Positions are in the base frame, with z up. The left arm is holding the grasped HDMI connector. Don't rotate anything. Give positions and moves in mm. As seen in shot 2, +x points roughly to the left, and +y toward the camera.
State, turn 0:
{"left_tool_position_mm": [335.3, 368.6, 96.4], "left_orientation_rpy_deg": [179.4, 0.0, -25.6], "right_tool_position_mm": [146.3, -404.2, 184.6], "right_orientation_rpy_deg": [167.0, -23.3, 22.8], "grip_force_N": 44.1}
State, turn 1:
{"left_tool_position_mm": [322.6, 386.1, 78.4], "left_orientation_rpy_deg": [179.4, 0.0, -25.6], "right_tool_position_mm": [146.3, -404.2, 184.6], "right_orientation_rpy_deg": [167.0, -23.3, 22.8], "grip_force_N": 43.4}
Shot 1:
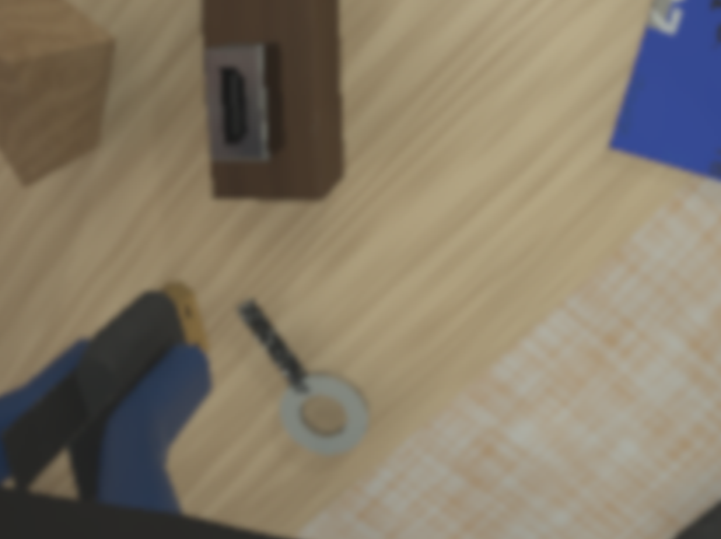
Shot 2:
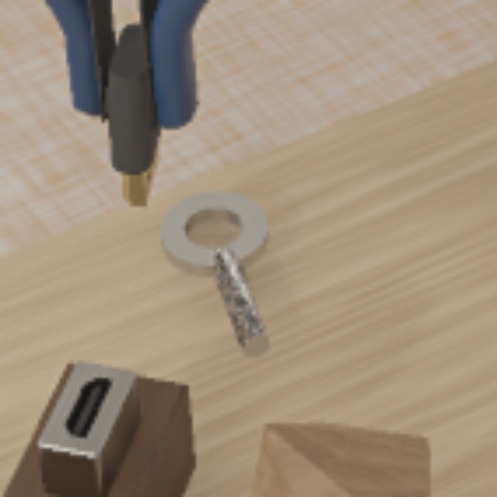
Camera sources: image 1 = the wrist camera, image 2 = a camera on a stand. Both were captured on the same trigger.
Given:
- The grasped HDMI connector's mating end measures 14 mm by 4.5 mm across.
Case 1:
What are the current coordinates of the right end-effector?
[146.3, -404.2, 184.6]
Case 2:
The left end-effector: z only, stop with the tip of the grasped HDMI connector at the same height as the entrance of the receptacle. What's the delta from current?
[0.0, 0.0, -25.9]
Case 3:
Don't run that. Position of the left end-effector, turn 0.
[335.3, 368.6, 96.4]
